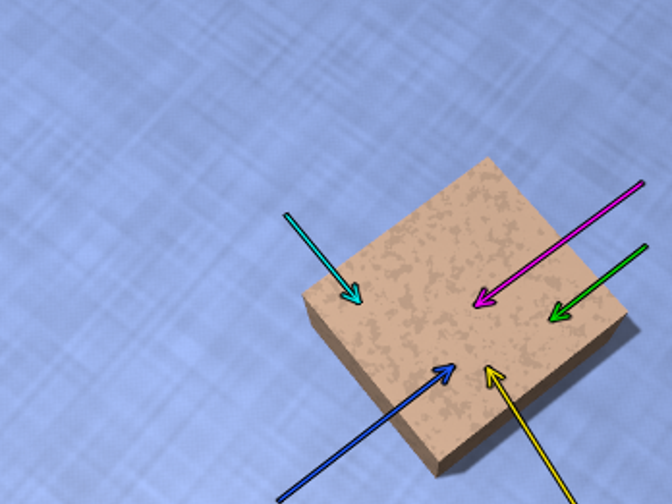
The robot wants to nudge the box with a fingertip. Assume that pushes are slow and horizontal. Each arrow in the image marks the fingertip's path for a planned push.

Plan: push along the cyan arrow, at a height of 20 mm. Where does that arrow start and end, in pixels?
From [286, 215] to [358, 302]

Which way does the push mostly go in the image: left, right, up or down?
down

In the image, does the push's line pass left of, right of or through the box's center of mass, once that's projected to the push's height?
Left of it

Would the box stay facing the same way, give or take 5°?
No.
